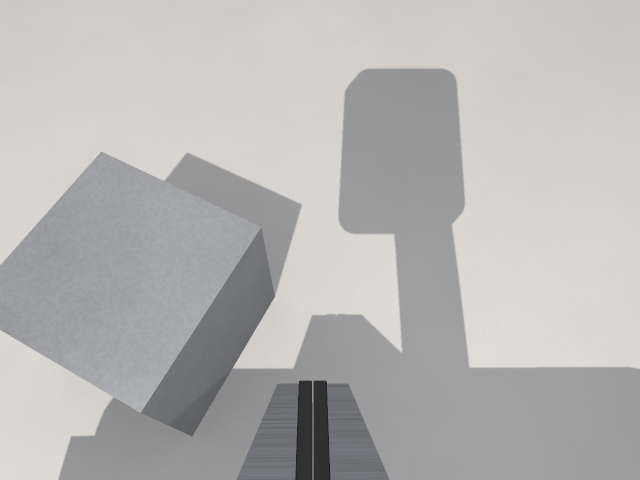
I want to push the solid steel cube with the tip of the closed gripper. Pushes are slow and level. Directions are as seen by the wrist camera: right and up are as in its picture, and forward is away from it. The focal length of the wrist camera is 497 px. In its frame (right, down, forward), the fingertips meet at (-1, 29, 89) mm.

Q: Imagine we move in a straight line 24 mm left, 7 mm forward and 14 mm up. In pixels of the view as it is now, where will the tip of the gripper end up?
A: (187, 318)

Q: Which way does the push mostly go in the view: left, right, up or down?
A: left

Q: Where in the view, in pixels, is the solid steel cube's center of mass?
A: (149, 301)

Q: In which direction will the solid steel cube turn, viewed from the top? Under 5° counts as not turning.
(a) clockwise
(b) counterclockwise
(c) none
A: c

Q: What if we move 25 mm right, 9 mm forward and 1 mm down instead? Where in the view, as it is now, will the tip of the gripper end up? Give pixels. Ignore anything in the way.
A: (441, 395)

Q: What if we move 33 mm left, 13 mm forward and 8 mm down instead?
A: (150, 423)

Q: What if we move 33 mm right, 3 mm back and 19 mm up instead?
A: (503, 298)
